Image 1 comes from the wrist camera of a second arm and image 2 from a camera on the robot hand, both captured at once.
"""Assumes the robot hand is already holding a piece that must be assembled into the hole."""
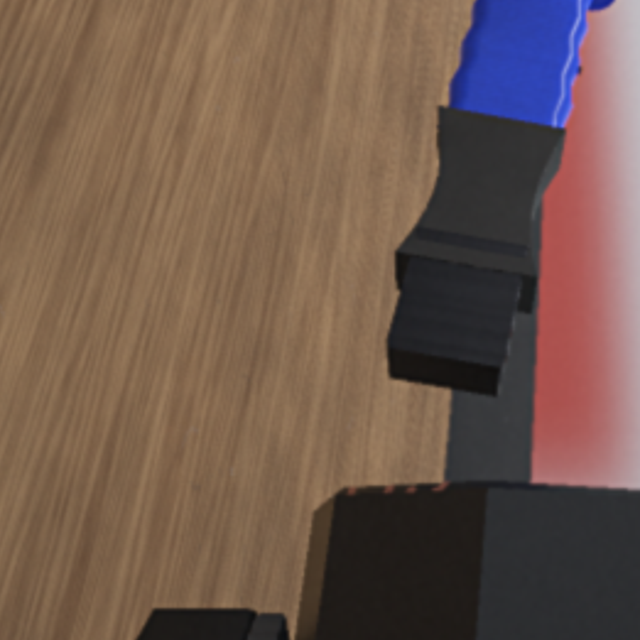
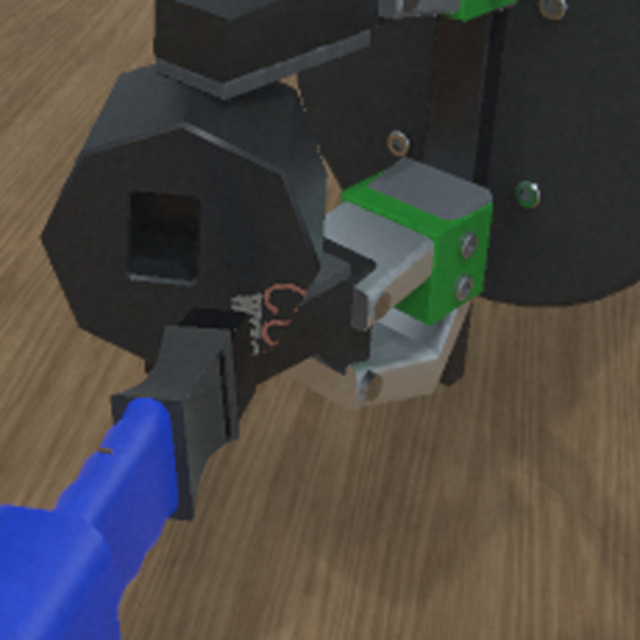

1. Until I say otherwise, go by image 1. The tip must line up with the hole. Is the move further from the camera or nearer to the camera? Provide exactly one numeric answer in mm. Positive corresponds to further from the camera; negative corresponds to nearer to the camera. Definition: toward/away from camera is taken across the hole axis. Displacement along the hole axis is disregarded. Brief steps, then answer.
Image 1: tip at (443, 373), hole at (541, 509)
Image 2: tip at (224, 348), hole at (162, 238)
Let g be the gap along the axis, d the offset away from image 1's camera, and s the offset to the right in image 1
s ≈ -9.5 mm
In image 1 it looks 10.6 mm out along the axis: 1.0 g - 0.1 d = 10.6
In image 2 it looks 11.0 mm across the axis (right is positive): -0.93 d - 0.38 s = 11.0
Solving: g = 9.8 mm, d = -7.9 mm
Answer: 7.9
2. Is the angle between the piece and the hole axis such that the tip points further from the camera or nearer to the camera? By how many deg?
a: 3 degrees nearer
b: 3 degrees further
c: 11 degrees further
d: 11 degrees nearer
d
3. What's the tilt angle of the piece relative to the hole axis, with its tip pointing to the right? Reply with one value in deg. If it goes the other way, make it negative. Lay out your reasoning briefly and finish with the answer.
Tip at (443, 373)
30 mm back along its center line: (510, 98)
If it were straight, that would be at (474, 66)
The difference has a component of 37.3 px to the right
At about 9.75 px/mm, that's 37.3 / 9.75 = 3.8 mm
Its back end leans asin(3.8 / 30) = 7° that way, so its tip points to the left
Answer: -7
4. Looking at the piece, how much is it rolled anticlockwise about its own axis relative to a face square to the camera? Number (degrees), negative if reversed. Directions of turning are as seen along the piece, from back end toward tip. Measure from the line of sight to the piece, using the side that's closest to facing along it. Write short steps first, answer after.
Across its tip, its midline runs from (388, 363) to (498, 382)
Square to the camera, that would run from (388, 361) to (498, 384)
So it's rolled about 5° clockwise
Answer: -5
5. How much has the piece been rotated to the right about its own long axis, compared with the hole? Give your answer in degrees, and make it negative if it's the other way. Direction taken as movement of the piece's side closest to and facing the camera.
9
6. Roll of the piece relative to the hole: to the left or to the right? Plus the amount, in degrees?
right, 9 degrees
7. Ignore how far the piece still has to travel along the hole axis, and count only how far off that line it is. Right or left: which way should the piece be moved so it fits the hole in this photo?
right
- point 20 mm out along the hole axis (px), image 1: (553, 287)
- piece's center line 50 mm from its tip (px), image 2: (45, 617)
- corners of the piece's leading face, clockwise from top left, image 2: (194, 308), (248, 311), (255, 388), (201, 383)
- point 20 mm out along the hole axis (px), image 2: (134, 326)
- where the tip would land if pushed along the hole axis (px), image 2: (232, 304)
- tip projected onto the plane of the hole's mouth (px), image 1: (431, 495)
